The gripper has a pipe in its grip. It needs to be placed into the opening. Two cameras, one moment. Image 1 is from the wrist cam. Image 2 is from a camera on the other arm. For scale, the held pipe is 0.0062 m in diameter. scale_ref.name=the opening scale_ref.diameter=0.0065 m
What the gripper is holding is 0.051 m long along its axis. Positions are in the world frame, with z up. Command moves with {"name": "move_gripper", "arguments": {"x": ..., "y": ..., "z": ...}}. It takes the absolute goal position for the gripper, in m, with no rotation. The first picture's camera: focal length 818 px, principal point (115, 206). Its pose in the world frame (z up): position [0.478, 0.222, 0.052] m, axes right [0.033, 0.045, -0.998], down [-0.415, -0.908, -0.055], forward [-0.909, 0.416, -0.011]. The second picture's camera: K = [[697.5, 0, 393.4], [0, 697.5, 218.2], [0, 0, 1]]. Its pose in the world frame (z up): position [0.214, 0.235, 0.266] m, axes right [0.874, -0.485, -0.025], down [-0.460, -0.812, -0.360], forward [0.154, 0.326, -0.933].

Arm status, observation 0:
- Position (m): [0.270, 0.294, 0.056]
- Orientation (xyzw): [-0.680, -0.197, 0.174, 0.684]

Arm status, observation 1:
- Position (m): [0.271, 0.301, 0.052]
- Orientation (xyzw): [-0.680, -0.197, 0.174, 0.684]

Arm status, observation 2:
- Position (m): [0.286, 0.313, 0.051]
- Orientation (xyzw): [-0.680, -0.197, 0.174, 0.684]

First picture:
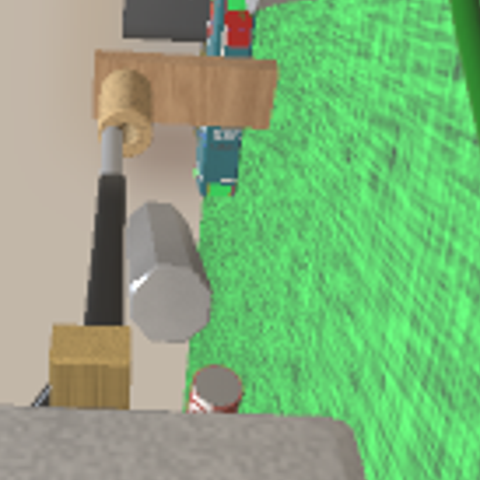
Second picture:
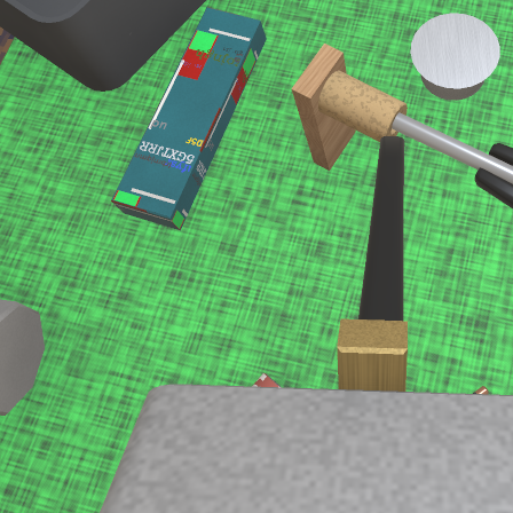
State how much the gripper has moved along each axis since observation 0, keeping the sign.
[0.016, 0.019, -0.005]

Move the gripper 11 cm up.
{"name": "move_gripper", "arguments": {"x": 0.286, "y": 0.313, "z": 0.161}}

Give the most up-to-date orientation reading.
[-0.680, -0.197, 0.174, 0.684]
